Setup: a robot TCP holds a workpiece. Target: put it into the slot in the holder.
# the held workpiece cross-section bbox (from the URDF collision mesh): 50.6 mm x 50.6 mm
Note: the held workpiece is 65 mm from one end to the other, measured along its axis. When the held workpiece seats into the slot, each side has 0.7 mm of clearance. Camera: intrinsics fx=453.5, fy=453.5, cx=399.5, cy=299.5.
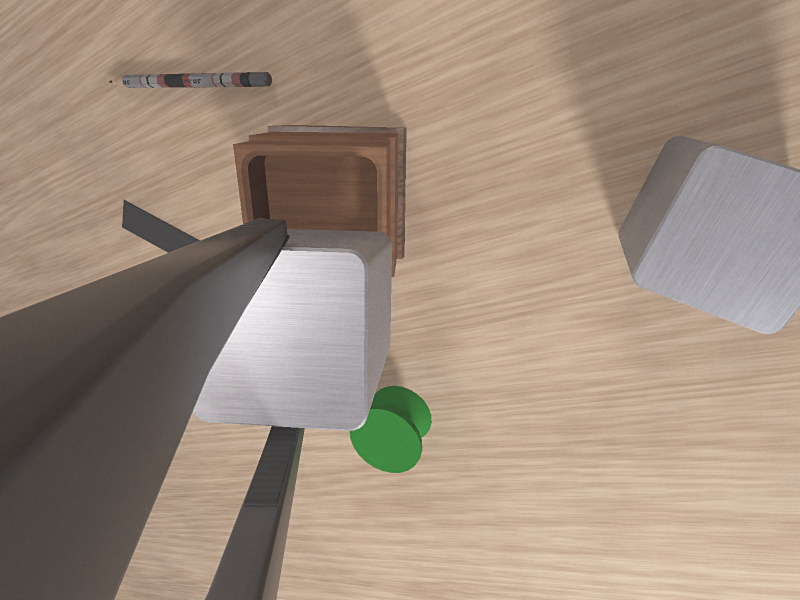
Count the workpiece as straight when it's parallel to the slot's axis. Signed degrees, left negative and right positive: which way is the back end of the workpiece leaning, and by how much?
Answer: -2.6°
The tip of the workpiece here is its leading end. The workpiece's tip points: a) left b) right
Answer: b
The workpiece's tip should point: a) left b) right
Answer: a
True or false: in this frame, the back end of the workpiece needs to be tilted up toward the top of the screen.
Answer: False
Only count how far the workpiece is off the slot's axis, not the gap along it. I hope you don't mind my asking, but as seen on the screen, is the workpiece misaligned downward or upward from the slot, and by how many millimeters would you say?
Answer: Downward, 25.8 mm
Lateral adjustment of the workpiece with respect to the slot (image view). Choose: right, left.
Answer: Left
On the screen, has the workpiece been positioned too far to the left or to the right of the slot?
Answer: It has been positioned too far to the right.
